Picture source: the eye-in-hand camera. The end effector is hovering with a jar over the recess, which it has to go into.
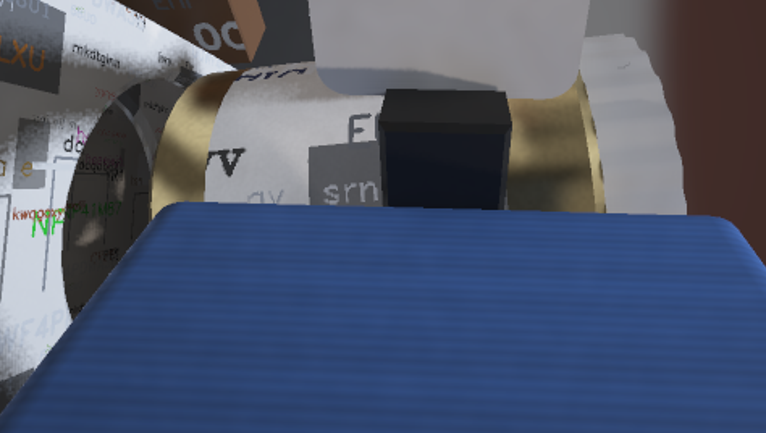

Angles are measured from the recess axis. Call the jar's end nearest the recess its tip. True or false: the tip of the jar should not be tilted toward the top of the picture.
False
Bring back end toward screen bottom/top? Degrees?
Toward screen bottom, 3.1°
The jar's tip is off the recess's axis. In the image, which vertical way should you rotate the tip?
Up
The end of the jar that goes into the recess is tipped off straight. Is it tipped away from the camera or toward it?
away
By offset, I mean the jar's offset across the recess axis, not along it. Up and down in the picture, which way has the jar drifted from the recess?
Up
